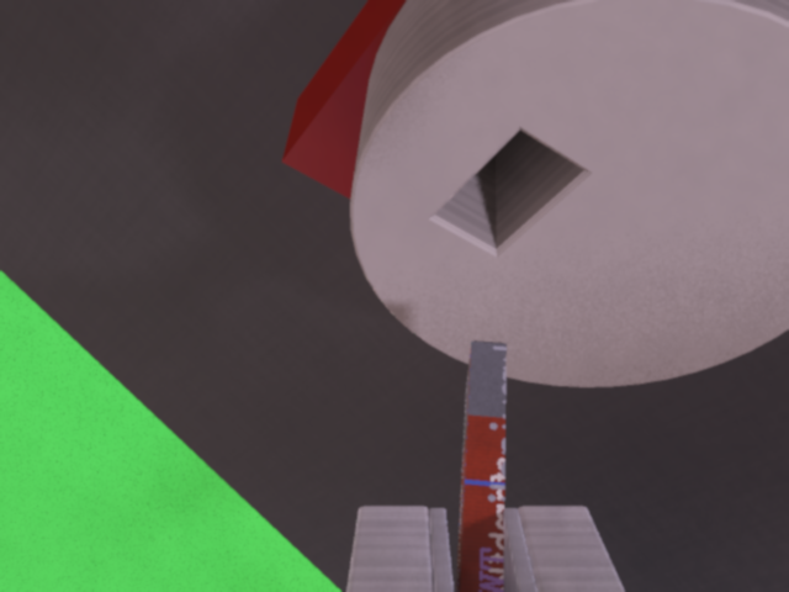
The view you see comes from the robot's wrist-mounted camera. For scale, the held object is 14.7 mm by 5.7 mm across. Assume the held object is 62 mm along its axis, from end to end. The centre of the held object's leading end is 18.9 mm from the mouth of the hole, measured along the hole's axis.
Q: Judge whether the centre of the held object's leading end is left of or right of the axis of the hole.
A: left
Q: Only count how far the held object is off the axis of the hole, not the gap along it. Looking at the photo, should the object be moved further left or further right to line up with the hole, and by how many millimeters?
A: Further right, 3.8 mm
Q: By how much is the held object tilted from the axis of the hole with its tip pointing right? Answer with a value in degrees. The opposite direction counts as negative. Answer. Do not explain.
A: 1
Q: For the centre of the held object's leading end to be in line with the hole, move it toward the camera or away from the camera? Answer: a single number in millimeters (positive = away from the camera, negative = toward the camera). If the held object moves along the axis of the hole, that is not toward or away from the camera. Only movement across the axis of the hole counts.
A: -20.9
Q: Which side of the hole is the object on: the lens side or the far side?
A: the far side
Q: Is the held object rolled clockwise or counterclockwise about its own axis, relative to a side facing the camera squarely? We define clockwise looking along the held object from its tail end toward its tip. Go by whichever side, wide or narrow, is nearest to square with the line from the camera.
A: clockwise
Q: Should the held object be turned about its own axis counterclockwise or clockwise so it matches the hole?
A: clockwise
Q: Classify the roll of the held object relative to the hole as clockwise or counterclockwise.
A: counterclockwise
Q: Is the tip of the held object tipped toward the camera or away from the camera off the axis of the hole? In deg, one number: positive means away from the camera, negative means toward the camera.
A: -2
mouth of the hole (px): (507, 196)
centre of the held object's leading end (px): (485, 365)
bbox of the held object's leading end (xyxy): [469, 340, 501, 389]
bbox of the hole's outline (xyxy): [434, 132, 584, 252]
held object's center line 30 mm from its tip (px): (480, 531)
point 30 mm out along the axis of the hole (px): (510, 336)
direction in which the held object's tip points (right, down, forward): [0.09, -0.76, 0.64]
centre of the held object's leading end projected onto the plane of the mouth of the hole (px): (485, 283)
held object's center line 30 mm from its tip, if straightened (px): (484, 528)
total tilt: 2°
